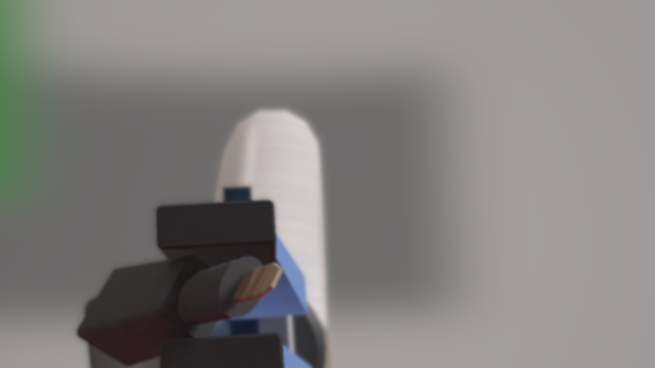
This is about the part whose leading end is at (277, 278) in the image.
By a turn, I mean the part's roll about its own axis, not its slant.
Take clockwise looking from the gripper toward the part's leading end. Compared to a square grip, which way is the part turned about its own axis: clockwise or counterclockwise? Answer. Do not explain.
Counterclockwise

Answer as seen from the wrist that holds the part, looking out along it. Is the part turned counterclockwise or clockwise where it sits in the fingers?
Counterclockwise

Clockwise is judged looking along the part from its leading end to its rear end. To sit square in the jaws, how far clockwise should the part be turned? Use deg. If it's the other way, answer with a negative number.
-31
